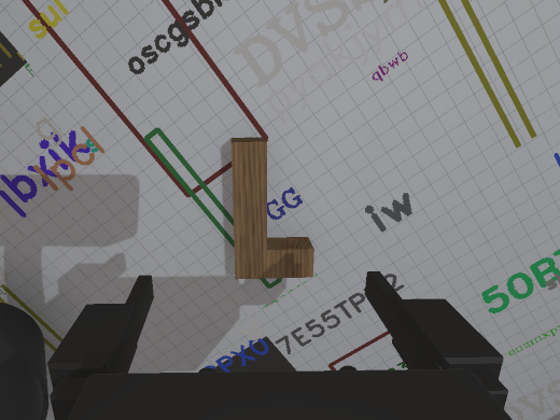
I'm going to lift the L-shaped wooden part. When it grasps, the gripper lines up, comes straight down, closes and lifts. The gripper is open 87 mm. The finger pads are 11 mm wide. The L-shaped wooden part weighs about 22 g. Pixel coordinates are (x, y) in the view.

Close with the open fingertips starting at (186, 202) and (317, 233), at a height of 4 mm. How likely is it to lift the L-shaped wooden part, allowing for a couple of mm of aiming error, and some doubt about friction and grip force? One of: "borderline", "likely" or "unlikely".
likely
